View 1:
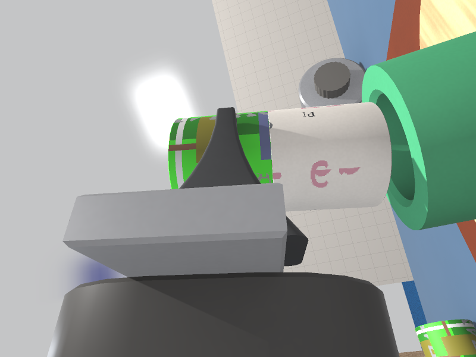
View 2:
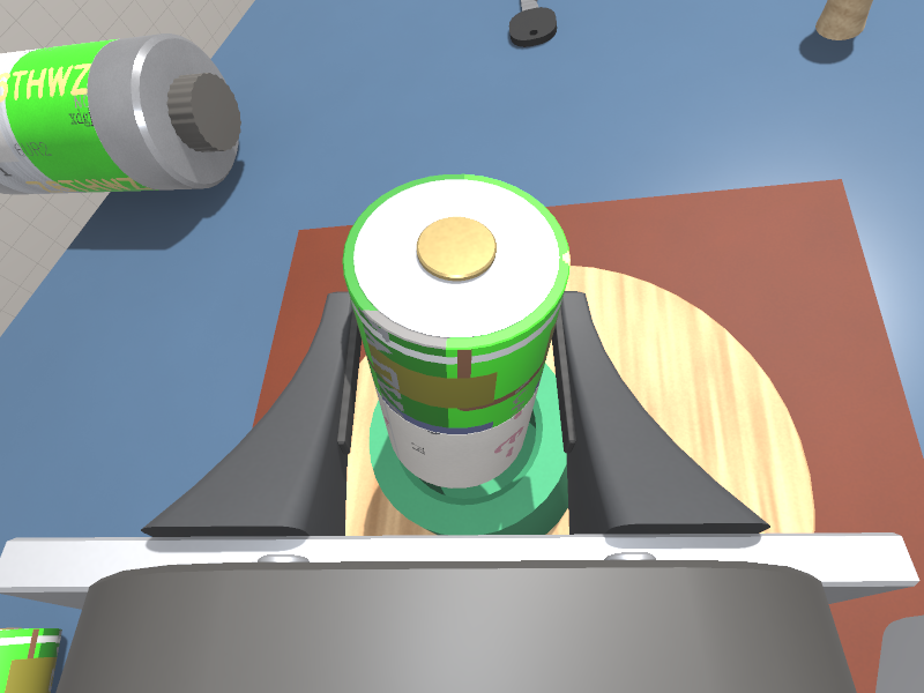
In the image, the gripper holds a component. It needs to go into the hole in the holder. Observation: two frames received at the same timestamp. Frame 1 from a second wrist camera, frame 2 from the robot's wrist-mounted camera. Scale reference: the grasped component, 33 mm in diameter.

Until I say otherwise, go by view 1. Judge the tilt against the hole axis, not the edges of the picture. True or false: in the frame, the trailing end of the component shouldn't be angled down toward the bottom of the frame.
False
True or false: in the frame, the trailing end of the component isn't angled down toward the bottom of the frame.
True
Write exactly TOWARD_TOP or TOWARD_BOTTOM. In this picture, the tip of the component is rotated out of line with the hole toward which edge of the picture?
TOWARD_BOTTOM
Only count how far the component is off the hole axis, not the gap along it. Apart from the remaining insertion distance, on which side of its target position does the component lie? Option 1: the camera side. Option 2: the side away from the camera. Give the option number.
2
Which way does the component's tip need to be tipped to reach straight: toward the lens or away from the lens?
Toward the lens, by 8.9°.
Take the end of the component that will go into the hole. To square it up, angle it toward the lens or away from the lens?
Toward the lens
